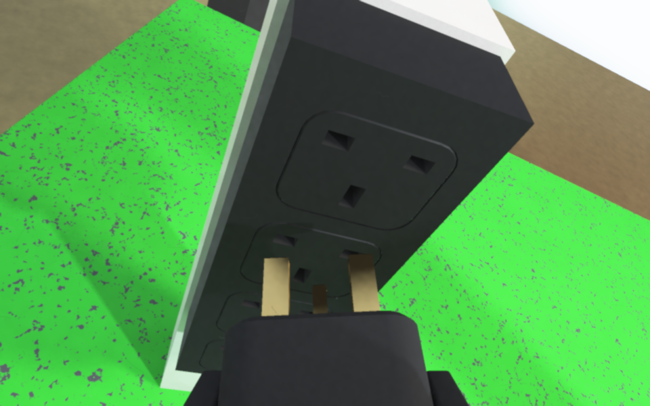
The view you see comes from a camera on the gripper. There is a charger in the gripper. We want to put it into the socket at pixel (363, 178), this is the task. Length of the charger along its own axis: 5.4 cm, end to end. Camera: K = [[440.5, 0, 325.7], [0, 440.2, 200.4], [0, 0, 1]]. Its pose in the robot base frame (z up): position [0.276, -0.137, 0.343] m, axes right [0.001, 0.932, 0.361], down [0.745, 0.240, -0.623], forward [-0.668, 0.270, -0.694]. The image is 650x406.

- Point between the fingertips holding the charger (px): (326, 398)
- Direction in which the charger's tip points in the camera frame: [-0.05, -0.76, 0.65]
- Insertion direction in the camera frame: [0.00, -0.74, 0.67]
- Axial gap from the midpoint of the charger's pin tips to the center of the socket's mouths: 13.8 mm
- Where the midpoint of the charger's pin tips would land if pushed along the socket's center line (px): (319, 238)
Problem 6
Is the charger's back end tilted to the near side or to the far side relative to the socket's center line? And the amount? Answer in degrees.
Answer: Far side, 1.3 degrees
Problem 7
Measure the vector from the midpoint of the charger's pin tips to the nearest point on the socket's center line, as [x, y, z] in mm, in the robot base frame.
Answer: [0.0, 1.7, 28.2]
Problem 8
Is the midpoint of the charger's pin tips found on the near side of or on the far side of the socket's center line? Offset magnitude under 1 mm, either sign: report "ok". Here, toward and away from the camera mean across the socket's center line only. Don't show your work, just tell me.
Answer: Far side
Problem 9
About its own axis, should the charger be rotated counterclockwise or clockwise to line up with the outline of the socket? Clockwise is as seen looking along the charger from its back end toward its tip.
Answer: Clockwise
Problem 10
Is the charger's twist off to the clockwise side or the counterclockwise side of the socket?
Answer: counterclockwise
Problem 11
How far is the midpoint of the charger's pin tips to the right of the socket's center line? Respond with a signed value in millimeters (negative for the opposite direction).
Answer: -12.8
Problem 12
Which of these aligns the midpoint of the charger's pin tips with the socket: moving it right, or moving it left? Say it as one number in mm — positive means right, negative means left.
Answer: 12.8
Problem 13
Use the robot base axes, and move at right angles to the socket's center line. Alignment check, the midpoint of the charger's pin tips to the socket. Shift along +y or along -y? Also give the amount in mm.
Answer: +y, 1.7 mm
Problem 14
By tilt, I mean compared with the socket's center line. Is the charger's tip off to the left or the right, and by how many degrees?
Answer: The left, 2.8°
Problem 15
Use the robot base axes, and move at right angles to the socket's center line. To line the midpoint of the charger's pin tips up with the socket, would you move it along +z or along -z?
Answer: +z
